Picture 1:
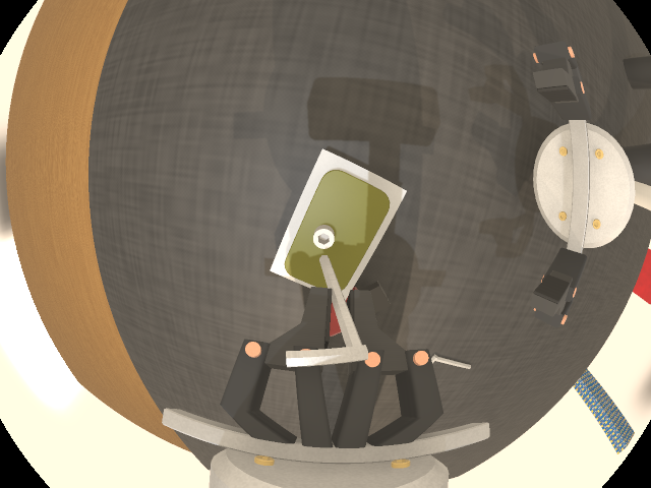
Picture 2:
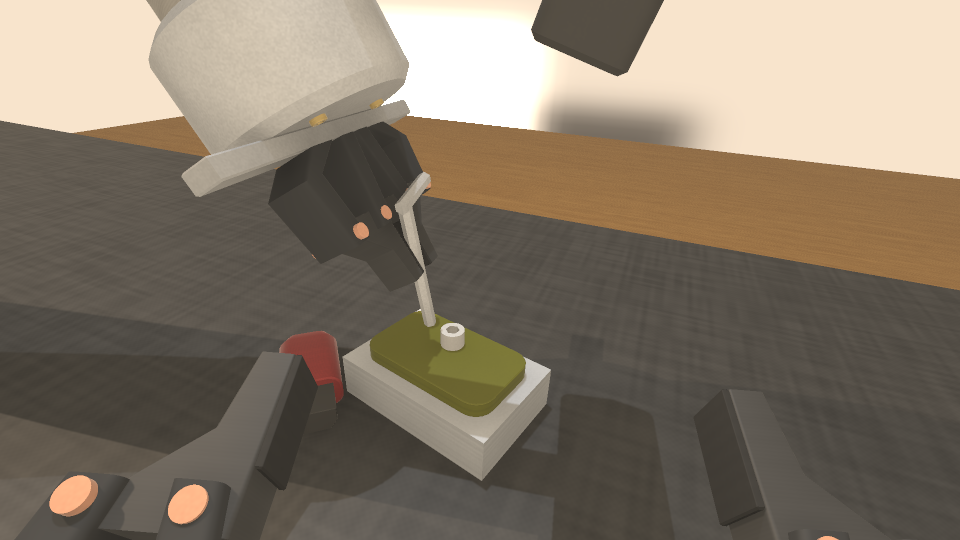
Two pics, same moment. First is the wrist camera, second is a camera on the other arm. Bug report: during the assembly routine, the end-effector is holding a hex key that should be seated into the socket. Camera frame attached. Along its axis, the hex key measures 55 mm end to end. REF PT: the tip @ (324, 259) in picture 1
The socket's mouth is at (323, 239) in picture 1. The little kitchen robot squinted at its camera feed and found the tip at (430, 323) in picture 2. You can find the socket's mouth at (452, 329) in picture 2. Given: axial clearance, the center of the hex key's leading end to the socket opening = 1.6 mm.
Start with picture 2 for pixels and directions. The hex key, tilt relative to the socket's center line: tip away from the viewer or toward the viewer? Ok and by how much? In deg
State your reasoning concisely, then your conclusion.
If it were straight, the hex key would be seen about 55° from end-on
It's seen about 46° from end-on
Its rear end leans 55 - 46 = 9° toward the viewer, so its tip points away from the viewer
So: 9° away
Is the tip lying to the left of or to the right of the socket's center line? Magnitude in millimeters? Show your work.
Tip at (430, 323), socket at (452, 329)
Gap along the axis ≈ 1.6 mm
Pushed straight in, it lands at (430, 326)
Its miss has a component of 22.3 px to the left
Scale that way ≈ 2.59 px/mm
Offset = 22.3 / 2.59 = 8.6 mm
So: 8.6 mm left
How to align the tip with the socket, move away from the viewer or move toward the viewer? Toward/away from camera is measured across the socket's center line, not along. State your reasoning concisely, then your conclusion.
Picture 2: tip at (430, 323), socket at (452, 329)
Picture 1: tip at (324, 259), socket at (323, 239)
Let g be the gap along the axis, d the offset away from picture 2's camera, and s the offset to the right in picture 2
s ≈ -8.6 mm
In picture 2 it looks 2.4 mm out along the axis: 0.81 g + 0.58 d + 0.02 s = 2.4
In picture 1 it looks 1.2 mm across the axis (right is positive): -0.93 d - 0.37 s = 1.2
Solving: g = 1.6 mm, d = 2.1 mm
So: toward
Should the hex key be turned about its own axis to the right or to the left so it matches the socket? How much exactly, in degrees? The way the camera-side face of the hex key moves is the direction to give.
20° left
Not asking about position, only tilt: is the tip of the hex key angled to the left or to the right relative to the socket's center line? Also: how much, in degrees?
8° right
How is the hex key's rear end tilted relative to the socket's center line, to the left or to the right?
left
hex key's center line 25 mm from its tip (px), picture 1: (335, 292)
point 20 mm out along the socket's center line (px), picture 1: (321, 257)
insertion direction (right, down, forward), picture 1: [0.03, -0.32, 0.95]
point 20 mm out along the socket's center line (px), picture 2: (453, 284)
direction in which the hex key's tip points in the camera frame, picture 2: [0.09, 0.78, 0.61]
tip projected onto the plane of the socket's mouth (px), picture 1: (324, 257)
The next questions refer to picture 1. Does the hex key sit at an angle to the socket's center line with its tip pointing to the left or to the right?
left
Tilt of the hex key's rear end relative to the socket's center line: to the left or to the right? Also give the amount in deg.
12° right
